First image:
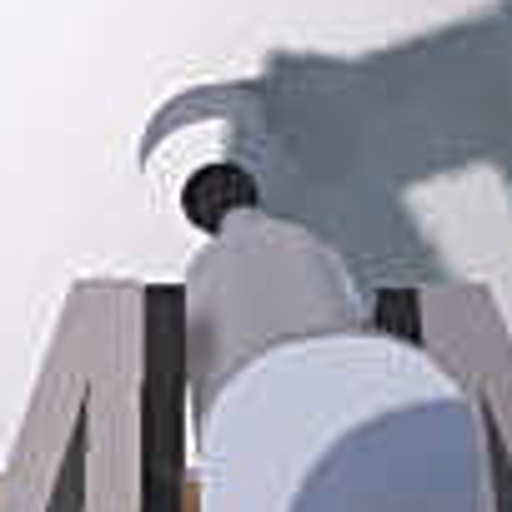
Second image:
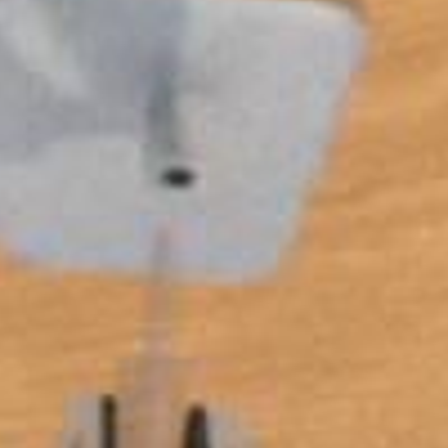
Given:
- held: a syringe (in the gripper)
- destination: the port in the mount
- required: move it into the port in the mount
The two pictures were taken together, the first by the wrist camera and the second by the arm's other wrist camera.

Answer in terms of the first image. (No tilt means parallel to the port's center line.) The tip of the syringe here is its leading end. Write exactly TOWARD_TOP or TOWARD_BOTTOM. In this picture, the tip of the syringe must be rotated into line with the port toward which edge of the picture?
TOWARD_TOP
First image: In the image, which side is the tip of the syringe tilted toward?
Left
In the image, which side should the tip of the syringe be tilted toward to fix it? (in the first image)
Right
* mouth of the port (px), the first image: (219, 198)
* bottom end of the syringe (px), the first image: (245, 235)
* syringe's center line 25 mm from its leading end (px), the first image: (270, 322)
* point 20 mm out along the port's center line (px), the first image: (225, 274)
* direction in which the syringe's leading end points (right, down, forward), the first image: [-0.05, -0.18, 0.98]
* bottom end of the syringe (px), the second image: (166, 234)
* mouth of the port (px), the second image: (178, 177)
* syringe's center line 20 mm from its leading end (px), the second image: (155, 356)
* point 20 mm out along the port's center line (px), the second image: (173, 291)
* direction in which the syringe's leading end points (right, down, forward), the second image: [0.09, -0.92, 0.37]
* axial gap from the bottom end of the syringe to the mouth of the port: 10.3 mm
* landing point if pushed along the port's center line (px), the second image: (169, 177)
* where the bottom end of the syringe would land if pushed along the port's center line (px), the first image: (241, 197)
